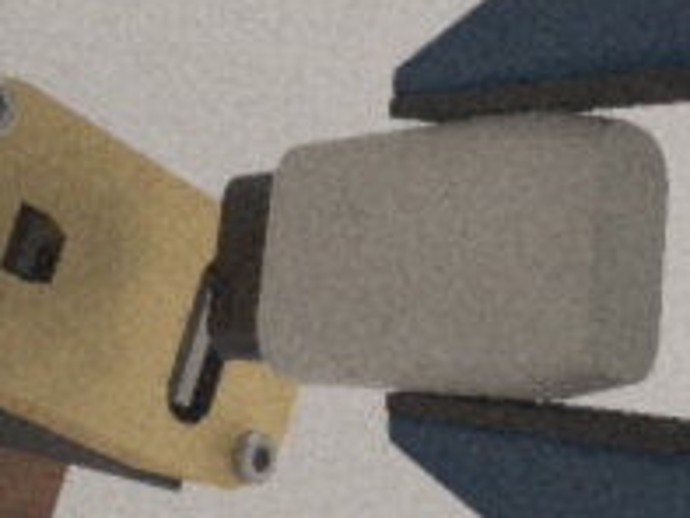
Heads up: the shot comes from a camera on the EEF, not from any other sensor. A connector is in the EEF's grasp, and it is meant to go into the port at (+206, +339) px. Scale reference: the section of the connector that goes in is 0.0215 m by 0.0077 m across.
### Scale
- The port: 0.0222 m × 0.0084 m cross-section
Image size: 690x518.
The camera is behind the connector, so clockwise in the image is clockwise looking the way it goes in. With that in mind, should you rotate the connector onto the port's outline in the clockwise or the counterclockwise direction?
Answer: Rotate it in the clockwise direction.
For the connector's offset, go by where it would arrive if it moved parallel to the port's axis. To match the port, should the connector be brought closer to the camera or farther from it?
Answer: Farther
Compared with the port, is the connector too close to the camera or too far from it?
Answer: Too close
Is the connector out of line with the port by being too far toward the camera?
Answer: Yes
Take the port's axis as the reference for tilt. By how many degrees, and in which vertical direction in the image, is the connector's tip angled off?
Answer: 3° down
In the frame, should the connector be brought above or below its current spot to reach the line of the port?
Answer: Below
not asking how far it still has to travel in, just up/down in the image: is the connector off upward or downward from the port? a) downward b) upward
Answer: b
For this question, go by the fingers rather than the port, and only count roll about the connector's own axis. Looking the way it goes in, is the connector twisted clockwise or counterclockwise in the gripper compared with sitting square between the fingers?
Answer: It's twisted clockwise in the gripper.
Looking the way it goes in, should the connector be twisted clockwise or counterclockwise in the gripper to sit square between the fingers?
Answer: It should be twisted counterclockwise in the gripper.
